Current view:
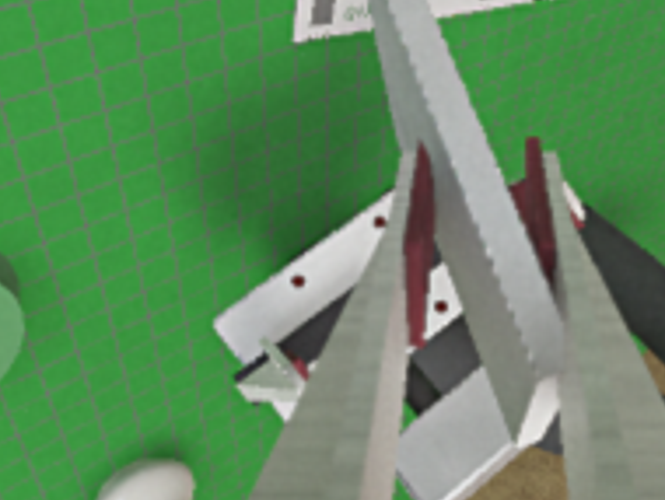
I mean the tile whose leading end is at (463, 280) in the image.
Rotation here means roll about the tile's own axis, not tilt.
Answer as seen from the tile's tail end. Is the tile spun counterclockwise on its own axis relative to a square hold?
Yes
